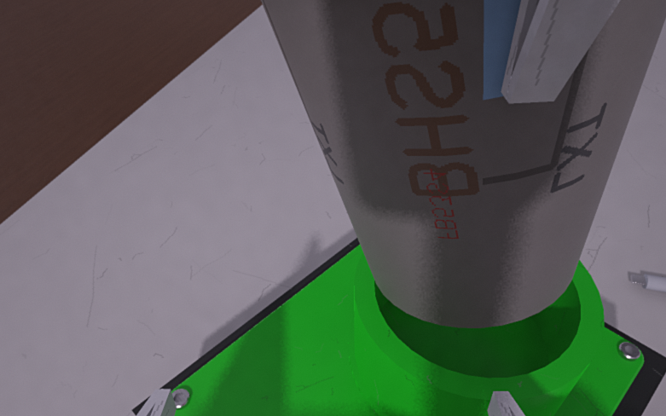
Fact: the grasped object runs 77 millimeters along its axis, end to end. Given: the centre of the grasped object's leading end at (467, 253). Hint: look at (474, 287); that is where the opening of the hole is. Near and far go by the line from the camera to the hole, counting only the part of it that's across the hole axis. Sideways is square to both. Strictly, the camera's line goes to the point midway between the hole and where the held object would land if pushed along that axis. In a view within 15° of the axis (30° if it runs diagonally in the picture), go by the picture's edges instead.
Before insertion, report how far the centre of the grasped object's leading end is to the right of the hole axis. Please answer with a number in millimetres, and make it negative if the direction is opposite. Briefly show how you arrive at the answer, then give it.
Leading end at (467, 253), hole at (474, 287)
Gap along the axis ≈ 15.6 mm
Pushed straight in, it lands at (458, 289)
Its miss has a component of 14.4 px to the left
Scale that way ≈ 3.55 px/mm
Offset = 14.4 / 3.55 = 4.1 mm
So: -4.1
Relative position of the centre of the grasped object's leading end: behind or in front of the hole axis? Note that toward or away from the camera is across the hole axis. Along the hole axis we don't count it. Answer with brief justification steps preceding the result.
Leading end at (467, 253), hole at (474, 287)
Gap along the axis ≈ 15.6 mm
Pushed straight in, it lands at (458, 289)
Its miss has a component of 6.4 px toward the viewer
Scale that way ≈ 2.6 px/mm
Offset = 6.4 / 2.6 = 2.5 mm
So: in front
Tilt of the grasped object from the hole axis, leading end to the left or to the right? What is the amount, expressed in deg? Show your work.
Leading end at (467, 253)
50 mm back along its center line: (460, 67)
If it were straight, that would be at (512, 76)
The difference has a component of 53.6 px to the left
At about 5.17 px/mm, that's 53.6 / 5.17 = 10.4 mm
Its top leans asin(10.4 / 50) = 12° that way, so its leading end points to the right
So: 12° right
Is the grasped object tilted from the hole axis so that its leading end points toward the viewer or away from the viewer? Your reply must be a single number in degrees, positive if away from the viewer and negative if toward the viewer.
-3
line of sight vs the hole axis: 41°
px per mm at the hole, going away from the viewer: 2.6
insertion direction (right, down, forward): [0.03, 0.68, 0.73]
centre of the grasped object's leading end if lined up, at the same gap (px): (484, 250)
